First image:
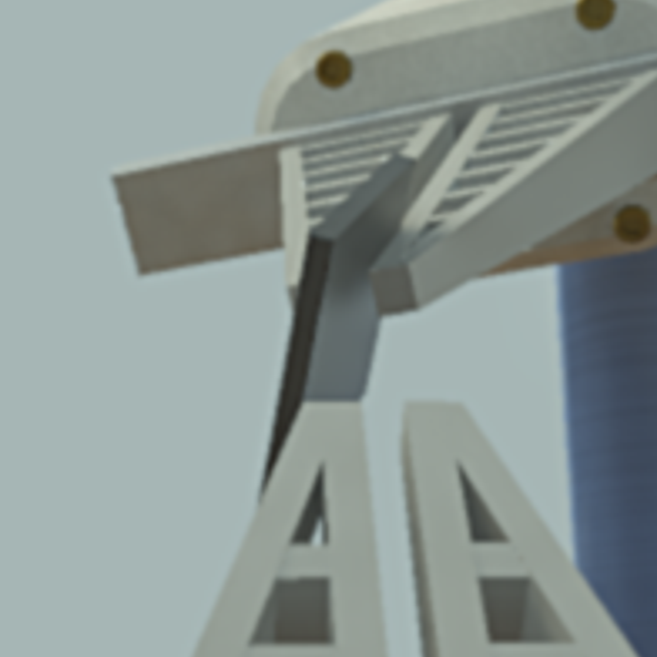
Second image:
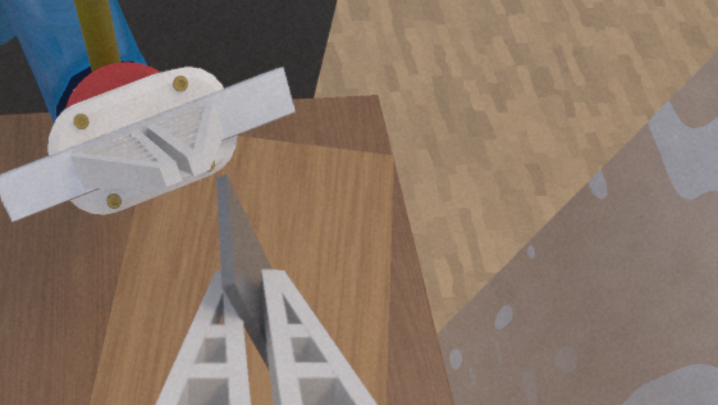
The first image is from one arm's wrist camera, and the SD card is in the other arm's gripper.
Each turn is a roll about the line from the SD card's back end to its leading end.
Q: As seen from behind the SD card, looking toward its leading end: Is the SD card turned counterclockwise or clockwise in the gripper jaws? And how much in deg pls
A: Counterclockwise, 24.5°
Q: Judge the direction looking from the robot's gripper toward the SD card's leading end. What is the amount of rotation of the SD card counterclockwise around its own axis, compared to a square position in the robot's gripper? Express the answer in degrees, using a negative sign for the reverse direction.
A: +24.5
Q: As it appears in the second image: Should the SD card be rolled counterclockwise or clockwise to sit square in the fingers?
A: Clockwise
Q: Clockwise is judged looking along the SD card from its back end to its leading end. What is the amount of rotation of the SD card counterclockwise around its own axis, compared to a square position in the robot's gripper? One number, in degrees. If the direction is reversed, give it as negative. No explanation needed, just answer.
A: +24.5
